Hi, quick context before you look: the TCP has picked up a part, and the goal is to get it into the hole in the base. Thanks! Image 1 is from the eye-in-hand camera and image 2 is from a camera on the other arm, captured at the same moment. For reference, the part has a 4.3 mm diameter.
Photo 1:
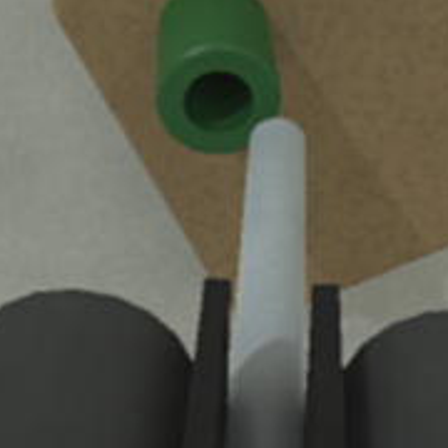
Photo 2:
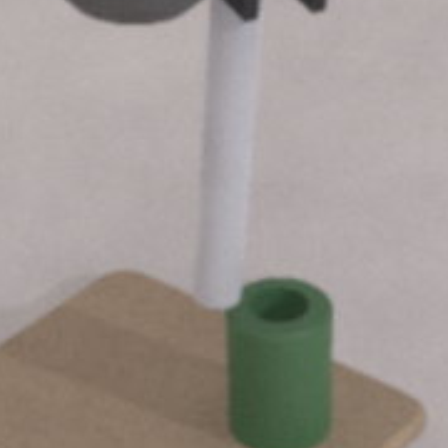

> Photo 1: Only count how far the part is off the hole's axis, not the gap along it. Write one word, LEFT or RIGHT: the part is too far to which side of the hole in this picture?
RIGHT

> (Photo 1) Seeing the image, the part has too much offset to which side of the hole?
The right

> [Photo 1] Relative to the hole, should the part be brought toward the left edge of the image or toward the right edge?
It should be brought toward the left edge.

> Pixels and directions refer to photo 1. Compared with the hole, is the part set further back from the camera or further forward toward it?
Further back

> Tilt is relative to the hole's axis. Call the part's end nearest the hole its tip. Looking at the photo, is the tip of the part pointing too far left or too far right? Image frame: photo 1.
It's pointing too far right.

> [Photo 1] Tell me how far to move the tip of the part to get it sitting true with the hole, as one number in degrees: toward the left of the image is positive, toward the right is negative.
5°
